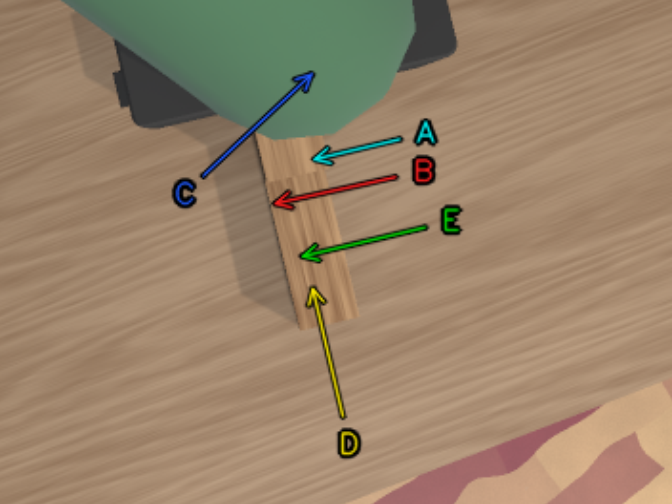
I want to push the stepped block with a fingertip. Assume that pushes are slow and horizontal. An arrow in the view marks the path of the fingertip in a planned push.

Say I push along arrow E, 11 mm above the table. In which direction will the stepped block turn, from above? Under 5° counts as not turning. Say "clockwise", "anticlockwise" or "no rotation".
clockwise
